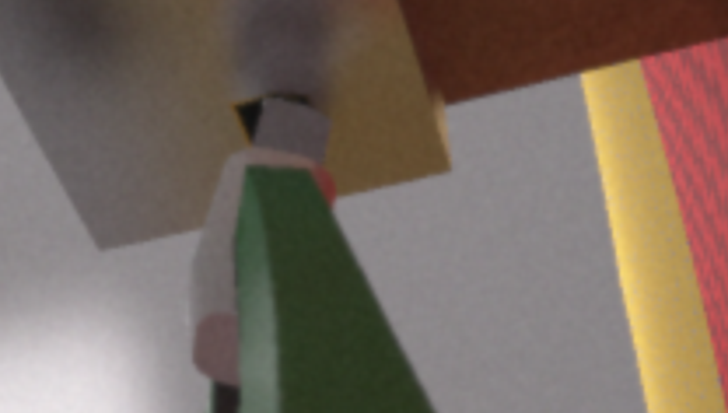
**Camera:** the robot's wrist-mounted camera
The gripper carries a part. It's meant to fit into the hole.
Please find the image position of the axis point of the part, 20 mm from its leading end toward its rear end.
(260, 258)

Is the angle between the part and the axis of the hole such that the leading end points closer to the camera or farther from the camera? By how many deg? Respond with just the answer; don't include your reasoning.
1° closer

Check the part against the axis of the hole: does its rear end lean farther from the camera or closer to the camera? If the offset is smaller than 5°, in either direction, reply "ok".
ok

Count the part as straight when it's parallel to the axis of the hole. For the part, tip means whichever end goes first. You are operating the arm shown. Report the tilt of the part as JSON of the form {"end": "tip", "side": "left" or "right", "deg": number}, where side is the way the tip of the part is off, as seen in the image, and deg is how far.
{"end": "tip", "side": "right", "deg": 8}

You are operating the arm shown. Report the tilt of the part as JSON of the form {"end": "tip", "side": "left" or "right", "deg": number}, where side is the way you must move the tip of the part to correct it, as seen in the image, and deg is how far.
{"end": "tip", "side": "left", "deg": 8}

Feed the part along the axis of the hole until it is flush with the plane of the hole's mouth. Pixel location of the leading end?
(296, 122)

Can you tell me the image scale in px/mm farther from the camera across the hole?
7.3

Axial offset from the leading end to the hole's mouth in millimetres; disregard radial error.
1.6 mm

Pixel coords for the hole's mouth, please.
(280, 126)

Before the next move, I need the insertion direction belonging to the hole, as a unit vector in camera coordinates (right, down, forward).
[0.12, -0.62, 0.77]

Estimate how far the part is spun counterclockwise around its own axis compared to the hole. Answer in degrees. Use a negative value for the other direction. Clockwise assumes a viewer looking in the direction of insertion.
-27

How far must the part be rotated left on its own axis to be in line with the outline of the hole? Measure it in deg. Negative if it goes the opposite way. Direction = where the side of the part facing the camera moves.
27

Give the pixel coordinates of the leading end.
(295, 131)

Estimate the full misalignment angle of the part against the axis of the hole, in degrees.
8
